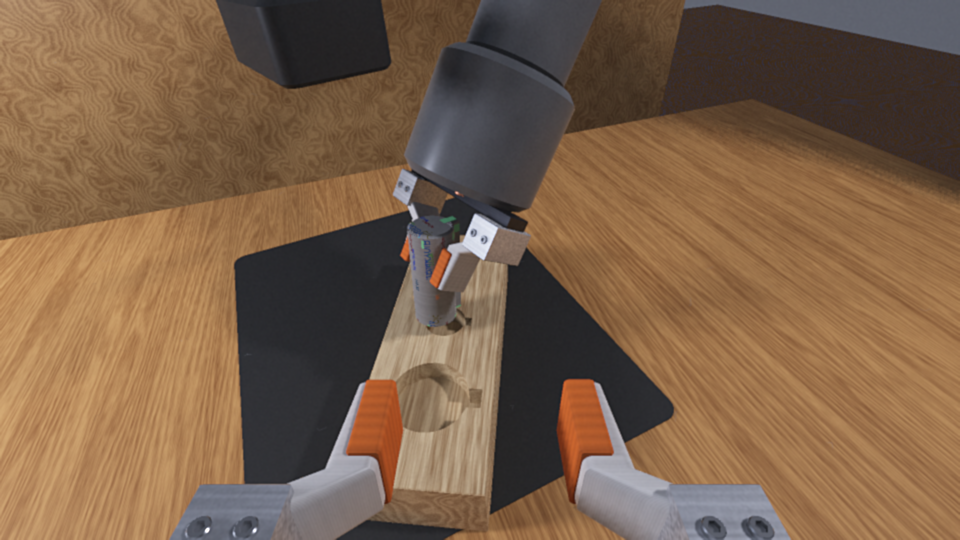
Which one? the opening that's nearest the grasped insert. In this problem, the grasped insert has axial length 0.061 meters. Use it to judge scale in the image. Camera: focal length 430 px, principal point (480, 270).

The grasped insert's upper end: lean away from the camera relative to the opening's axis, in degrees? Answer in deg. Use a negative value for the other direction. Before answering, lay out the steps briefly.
Tip at (436, 314)
50 mm back along its center line: (431, 243)
If it were straight, that would be at (425, 248)
The difference has a component of 5.4 px further from the camera
At about 1.12 px/mm, that's 5.4 / 1.12 = 4.8 mm
Its upper end leans asin(4.8 / 50) = 6° that way, so its tip points nearer to the camera
Answer: 6

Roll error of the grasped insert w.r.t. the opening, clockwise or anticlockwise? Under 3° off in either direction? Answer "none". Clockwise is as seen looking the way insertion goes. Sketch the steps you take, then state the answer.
Across its tip, its midline runs from (417, 323) to (453, 306)
Matched to the opening, that would run from (414, 313) to (457, 316)
So it's rolled about 43° anticlockwise
Answer: Anticlockwise

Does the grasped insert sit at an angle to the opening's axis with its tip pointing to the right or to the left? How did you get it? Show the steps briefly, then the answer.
Tip at (436, 314)
50 mm back along its center line: (431, 243)
If it were straight, that would be at (425, 248)
The difference has a component of 6.5 px to the right
At about 1.89 px/mm, that's 6.5 / 1.89 = 3.4 mm
Its upper end leans asin(3.4 / 50) = 4° that way, so its tip points to the left
Answer: Left
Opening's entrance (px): (445, 320)
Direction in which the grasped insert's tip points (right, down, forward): [-0.01, 0.83, 0.56]
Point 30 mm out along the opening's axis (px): (440, 284)
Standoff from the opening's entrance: 7.0 mm
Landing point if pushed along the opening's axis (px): (437, 322)
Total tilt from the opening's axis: 7°
